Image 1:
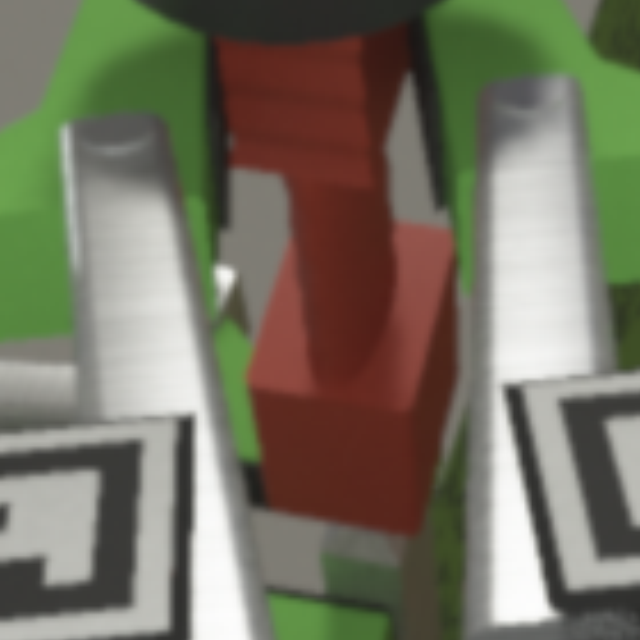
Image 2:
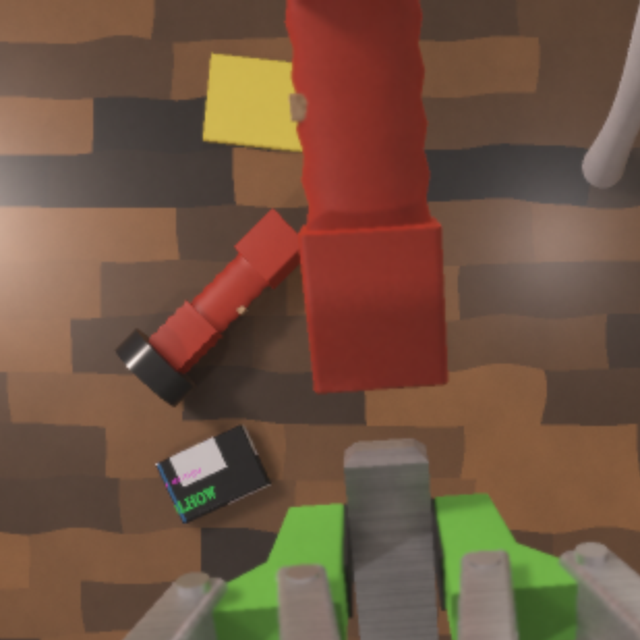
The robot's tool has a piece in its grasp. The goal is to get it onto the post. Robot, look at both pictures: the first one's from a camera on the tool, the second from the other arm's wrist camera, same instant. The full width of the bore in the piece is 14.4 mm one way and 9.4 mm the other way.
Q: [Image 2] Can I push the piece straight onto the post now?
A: Yes. It's lined up and straight, so guide it straight on.
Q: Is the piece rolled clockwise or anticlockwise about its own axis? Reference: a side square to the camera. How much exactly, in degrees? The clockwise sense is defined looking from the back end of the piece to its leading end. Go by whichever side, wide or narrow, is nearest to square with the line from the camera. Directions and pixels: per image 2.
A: 0°
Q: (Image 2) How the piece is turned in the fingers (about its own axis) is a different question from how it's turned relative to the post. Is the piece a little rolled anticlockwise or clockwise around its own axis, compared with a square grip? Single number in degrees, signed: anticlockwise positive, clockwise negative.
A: -18
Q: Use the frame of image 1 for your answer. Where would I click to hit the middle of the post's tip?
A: (373, 492)
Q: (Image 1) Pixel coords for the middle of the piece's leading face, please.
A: (366, 437)
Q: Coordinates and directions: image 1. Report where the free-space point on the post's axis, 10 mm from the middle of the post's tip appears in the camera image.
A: (367, 440)
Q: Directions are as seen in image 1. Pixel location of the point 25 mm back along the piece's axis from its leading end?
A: (350, 286)
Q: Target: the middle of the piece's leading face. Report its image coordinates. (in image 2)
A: (380, 377)
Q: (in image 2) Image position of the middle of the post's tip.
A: (384, 444)
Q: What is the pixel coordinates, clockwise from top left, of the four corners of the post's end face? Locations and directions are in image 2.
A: (355, 442), (413, 438), (414, 446), (355, 450)
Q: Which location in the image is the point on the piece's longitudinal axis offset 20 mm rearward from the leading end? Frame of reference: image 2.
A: (370, 242)
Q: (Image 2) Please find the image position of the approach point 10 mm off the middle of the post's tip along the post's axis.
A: (380, 382)
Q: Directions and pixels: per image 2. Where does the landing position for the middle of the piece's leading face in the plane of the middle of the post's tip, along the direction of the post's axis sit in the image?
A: (385, 444)
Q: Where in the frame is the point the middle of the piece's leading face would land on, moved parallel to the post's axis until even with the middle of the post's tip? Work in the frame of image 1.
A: (373, 493)
